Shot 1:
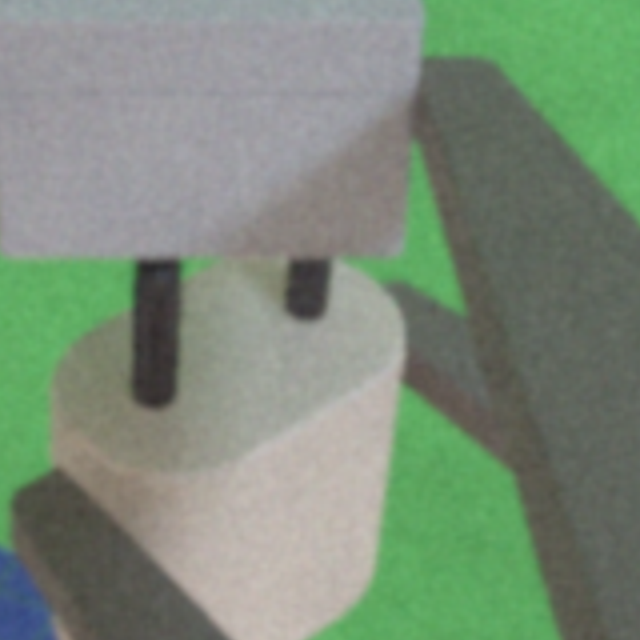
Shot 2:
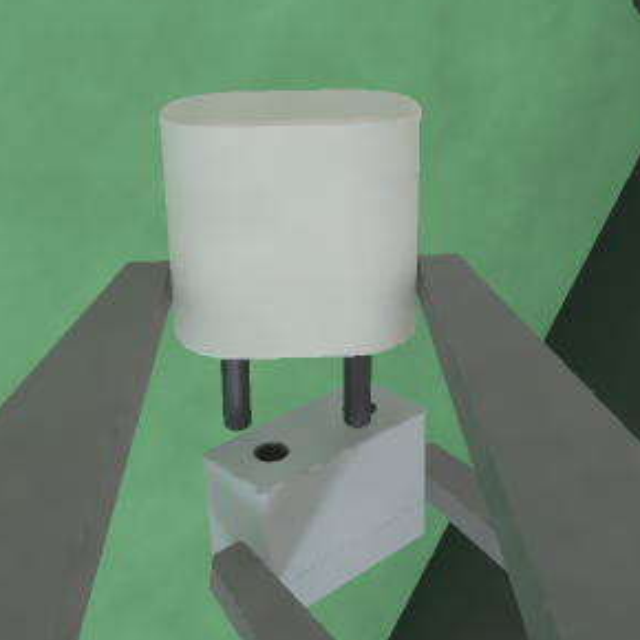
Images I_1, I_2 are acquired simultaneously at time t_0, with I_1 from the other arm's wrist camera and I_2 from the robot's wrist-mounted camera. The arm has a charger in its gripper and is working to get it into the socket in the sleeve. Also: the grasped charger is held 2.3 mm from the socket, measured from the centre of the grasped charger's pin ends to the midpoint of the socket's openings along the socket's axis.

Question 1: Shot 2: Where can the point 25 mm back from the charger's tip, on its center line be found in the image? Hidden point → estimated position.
(294, 277)

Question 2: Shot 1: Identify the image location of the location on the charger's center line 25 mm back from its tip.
(228, 412)

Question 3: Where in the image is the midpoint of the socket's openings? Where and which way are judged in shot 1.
(200, 200)

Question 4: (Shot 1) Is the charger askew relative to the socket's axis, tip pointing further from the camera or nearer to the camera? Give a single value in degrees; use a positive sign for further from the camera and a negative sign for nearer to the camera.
0

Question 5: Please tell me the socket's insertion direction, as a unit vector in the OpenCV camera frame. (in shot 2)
[0.04, 0.93, 0.37]

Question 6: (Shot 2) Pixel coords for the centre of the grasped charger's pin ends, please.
(297, 424)

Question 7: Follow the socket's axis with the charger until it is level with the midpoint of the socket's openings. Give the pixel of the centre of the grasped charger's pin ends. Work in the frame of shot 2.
(298, 437)

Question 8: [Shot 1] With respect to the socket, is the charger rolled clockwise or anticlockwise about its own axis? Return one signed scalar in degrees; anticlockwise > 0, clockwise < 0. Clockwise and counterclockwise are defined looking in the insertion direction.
-40

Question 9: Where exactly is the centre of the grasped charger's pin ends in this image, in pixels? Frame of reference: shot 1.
(240, 217)

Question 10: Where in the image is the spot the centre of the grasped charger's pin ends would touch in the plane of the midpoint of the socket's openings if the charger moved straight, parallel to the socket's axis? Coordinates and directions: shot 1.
(241, 197)

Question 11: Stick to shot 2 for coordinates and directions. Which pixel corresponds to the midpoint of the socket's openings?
(316, 429)

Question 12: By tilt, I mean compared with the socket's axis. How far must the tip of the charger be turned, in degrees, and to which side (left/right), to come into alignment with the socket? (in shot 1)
2 degrees, left

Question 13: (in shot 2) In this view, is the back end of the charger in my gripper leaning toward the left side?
No
